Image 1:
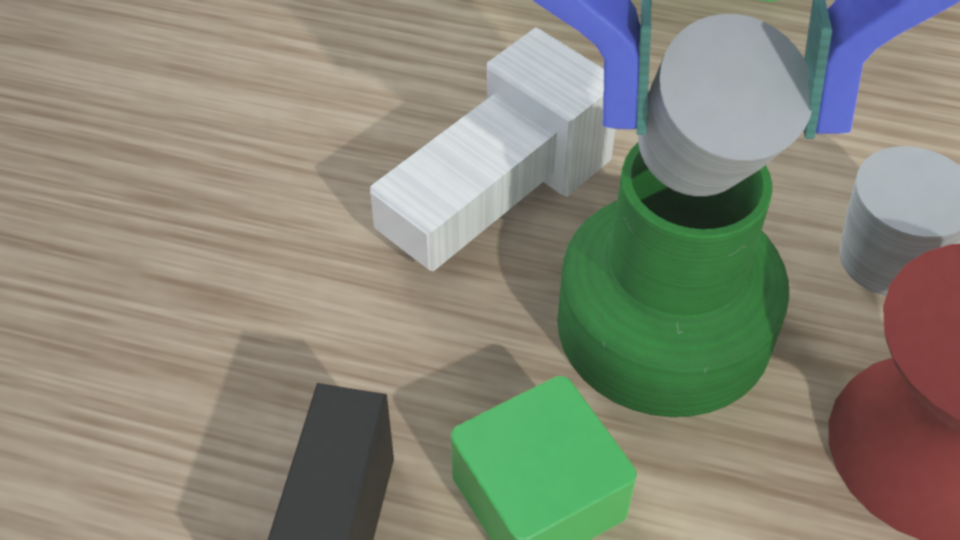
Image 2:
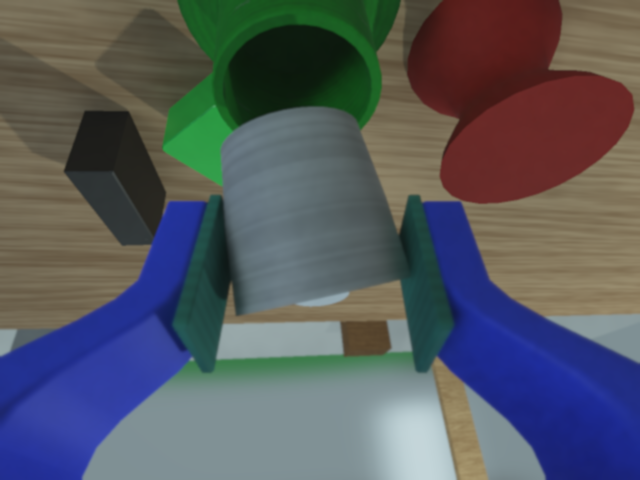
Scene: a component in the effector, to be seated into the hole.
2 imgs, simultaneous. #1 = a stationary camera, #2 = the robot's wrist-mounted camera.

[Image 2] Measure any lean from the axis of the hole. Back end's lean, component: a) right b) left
a
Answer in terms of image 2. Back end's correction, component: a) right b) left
b
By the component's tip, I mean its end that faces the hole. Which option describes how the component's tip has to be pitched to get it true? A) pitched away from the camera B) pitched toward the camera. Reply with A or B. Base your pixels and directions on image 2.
A
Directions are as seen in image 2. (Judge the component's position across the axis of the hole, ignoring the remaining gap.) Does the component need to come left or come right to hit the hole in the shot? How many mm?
Right, 2.1 mm
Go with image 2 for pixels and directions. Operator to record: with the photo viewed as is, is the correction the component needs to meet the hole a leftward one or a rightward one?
Rightward
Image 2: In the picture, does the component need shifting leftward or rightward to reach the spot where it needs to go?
It needs shifting rightward.
